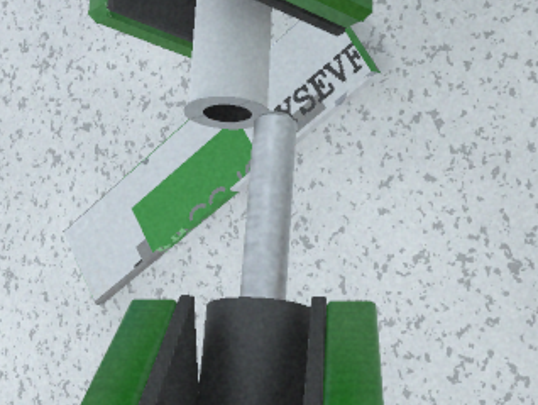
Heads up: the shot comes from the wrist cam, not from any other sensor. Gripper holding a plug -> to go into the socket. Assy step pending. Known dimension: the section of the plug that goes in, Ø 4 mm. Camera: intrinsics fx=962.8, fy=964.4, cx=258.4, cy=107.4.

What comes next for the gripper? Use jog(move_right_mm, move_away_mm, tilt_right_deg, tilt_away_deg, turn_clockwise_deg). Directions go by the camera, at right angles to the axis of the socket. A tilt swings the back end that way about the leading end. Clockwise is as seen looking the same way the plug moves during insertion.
jog(-4.6, 2.6, 2, 2, 0)
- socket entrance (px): (227, 113)
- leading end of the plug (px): (275, 117)
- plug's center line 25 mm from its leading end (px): (255, 394)
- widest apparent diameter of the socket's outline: 49 px
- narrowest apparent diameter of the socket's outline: 18 px
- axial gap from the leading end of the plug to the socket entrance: 0.0012 m
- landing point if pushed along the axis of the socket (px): (276, 105)
